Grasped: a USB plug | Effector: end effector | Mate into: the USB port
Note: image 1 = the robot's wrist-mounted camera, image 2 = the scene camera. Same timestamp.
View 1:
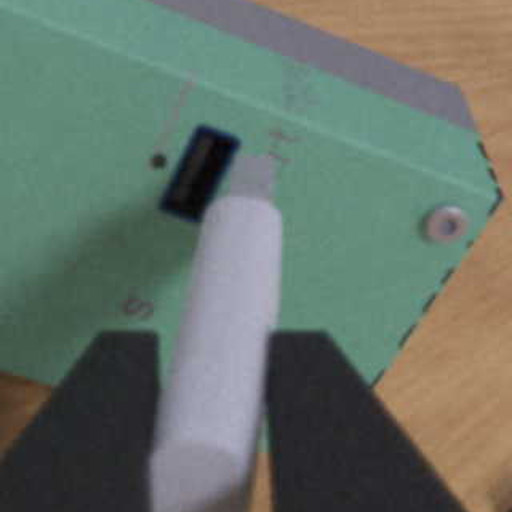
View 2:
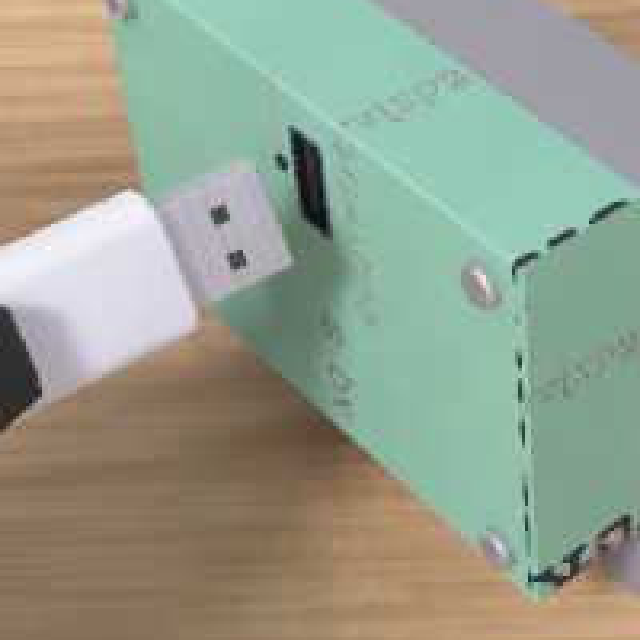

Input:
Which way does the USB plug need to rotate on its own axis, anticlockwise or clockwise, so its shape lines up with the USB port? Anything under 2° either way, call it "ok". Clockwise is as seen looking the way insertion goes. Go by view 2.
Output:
clockwise
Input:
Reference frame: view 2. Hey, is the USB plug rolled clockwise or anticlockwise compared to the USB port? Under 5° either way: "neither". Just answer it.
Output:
anticlockwise
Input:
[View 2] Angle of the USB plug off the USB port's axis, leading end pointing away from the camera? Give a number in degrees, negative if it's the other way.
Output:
-7
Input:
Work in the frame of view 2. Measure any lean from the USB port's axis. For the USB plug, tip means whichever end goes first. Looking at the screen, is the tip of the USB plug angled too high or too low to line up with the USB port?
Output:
Too low
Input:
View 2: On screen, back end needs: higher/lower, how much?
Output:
Lower, 3°
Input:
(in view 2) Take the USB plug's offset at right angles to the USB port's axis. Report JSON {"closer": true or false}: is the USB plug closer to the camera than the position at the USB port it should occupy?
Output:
{"closer": true}
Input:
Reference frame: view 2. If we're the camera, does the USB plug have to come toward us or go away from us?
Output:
away from us
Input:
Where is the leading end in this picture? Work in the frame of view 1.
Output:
[253, 199]
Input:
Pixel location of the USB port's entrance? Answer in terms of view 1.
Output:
[198, 175]
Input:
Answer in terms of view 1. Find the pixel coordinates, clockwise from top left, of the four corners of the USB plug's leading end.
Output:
[234, 152], [274, 154], [271, 243], [233, 241]
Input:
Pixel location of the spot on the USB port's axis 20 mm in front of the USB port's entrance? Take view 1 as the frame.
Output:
[196, 271]
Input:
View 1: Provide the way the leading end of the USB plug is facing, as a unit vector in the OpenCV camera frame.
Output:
[0.12, -0.56, 0.82]
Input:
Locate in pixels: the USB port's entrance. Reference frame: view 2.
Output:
[310, 183]
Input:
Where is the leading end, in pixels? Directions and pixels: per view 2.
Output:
[268, 210]
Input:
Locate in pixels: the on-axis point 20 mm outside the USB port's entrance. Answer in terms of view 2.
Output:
[156, 265]
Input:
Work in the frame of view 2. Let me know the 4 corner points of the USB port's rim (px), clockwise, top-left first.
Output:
[292, 129], [318, 150], [328, 235], [303, 214]
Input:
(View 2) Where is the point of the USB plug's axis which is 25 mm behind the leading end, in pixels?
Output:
[51, 314]
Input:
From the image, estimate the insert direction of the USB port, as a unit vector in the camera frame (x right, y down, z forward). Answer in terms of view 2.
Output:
[0.73, -0.45, 0.51]
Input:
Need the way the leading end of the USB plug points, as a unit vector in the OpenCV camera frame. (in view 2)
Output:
[0.80, -0.42, 0.42]
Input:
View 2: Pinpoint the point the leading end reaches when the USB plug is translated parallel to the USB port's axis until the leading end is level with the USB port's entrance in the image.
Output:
[334, 174]
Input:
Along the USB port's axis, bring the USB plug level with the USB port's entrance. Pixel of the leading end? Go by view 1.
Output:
[251, 161]
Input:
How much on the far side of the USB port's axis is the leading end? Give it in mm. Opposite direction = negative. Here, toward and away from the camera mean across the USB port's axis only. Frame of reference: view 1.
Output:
-1.8
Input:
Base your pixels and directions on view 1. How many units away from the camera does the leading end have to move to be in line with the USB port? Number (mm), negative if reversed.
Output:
1.8
